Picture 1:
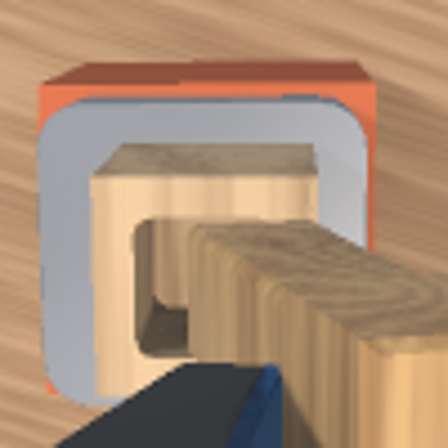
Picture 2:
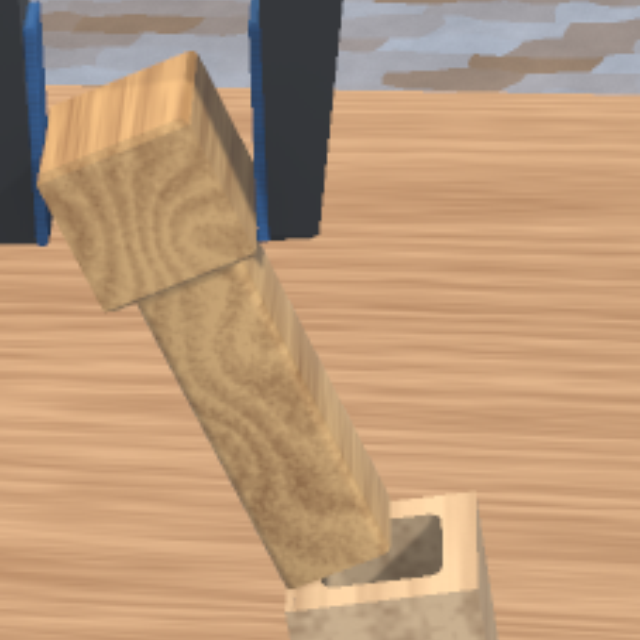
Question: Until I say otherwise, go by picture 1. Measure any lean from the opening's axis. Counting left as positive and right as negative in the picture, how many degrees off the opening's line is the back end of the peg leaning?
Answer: -16°
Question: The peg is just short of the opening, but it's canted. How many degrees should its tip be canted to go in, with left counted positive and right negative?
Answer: -16°
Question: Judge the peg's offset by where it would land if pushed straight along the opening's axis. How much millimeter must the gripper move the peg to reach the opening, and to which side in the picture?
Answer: 6.1 mm to the left
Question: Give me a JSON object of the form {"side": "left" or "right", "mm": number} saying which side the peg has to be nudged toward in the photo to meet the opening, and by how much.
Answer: {"side": "left", "mm": 6.1}
